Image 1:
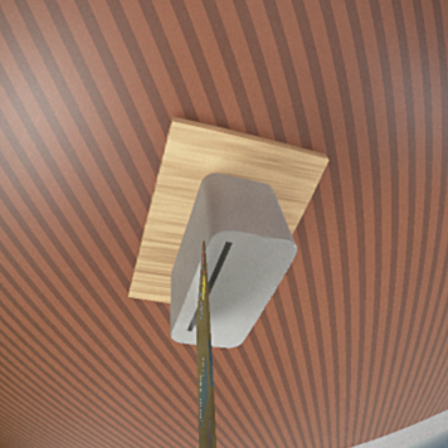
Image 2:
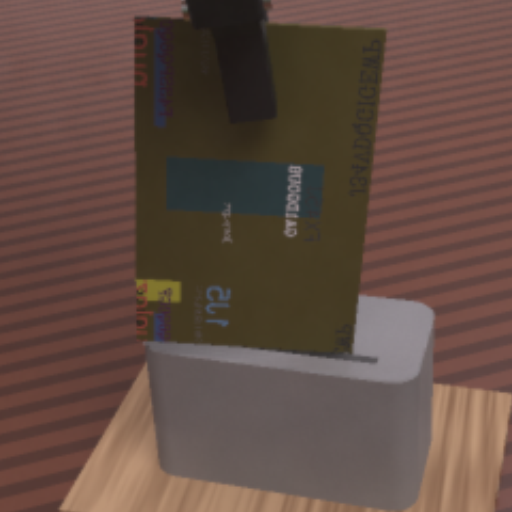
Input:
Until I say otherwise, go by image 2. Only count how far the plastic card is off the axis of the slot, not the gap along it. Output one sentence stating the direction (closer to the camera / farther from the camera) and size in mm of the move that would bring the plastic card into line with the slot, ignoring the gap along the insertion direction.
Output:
Move it 2.9 mm farther from the camera.
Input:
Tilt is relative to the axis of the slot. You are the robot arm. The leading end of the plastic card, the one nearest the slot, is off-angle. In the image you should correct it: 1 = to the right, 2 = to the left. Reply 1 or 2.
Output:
1
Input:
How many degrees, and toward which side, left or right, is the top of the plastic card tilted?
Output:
5.6 degrees, right
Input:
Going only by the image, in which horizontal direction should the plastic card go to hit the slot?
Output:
Rightward
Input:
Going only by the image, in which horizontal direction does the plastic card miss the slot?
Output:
Leftward
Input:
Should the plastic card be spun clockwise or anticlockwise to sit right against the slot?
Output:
clockwise
